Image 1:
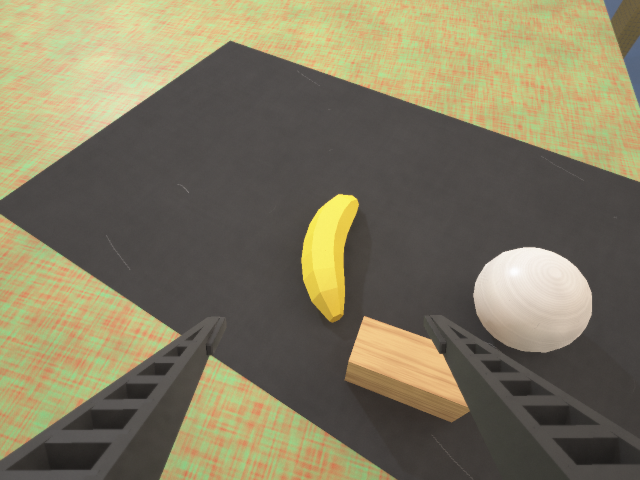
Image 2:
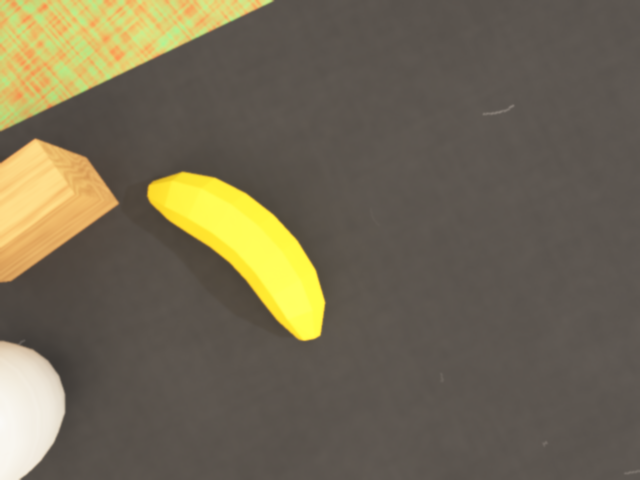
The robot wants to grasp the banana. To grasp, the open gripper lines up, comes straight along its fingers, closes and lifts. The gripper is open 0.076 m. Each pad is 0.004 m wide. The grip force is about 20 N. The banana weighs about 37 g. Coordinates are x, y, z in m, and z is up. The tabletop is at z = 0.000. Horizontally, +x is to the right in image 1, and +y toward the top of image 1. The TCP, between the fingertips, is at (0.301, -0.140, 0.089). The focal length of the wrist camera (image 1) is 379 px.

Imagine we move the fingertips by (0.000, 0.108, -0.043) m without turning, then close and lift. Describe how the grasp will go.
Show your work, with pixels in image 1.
Open fingertips: (263, 189) and (381, 188)
Their height above the table: 0.046 m
Way in: clear.
Between the pads: nothing. They close 0.026 m to the side of it.
Answer: The fingers miss it, and close on air.
